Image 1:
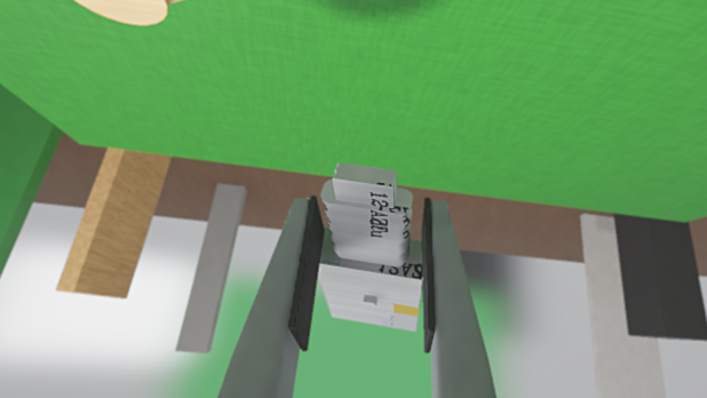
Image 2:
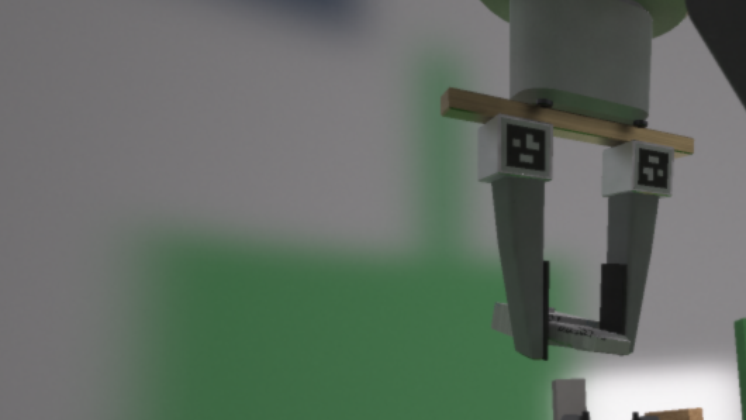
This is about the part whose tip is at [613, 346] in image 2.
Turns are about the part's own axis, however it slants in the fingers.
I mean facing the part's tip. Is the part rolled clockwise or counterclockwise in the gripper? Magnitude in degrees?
clockwise, 9°

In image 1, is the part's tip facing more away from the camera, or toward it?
toward

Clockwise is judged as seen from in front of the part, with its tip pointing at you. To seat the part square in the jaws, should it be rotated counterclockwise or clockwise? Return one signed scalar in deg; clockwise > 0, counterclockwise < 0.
-9
